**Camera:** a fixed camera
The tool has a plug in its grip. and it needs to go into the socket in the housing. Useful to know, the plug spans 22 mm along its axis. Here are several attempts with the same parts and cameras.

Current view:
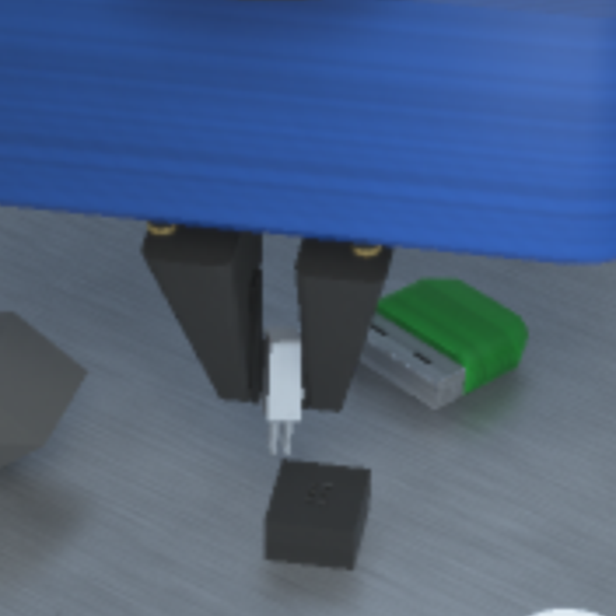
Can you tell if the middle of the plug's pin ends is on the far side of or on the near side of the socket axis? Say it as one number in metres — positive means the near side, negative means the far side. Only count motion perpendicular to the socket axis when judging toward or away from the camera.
0.0035

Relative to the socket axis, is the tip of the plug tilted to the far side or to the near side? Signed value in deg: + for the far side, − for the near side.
-16

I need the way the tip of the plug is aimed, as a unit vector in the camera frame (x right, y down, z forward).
[-0.04, 0.86, 0.51]

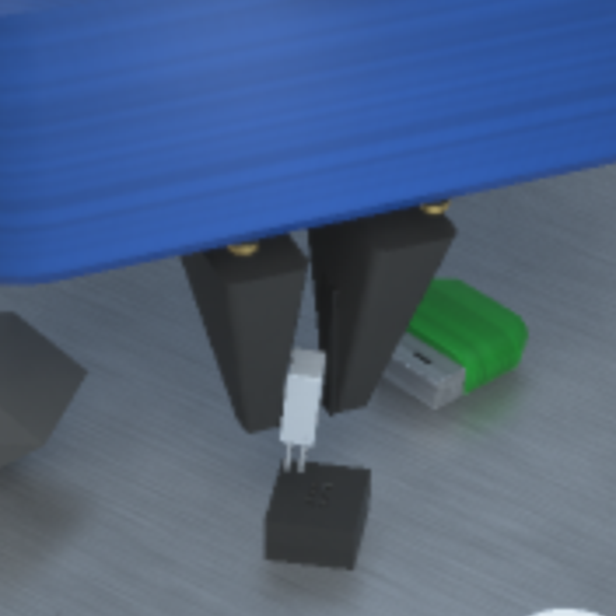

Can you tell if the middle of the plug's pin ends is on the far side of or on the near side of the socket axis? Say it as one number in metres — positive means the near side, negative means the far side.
0.0049

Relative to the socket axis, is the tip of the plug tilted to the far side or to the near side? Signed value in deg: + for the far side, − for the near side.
1

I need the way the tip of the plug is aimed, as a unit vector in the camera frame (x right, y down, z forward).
[-0.09, 0.67, 0.73]

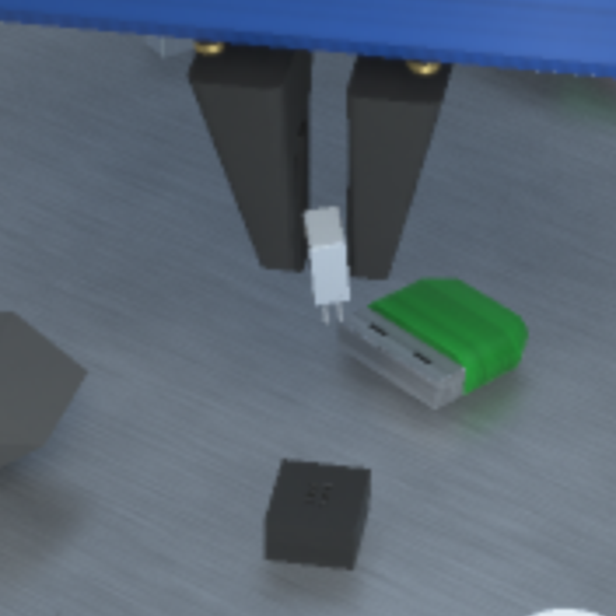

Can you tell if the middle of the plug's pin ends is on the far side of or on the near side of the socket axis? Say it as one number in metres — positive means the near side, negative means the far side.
0.0006

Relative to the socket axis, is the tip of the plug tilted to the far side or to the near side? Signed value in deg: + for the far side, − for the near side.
18

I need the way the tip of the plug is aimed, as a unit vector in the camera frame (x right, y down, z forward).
[0.08, 0.44, 0.90]
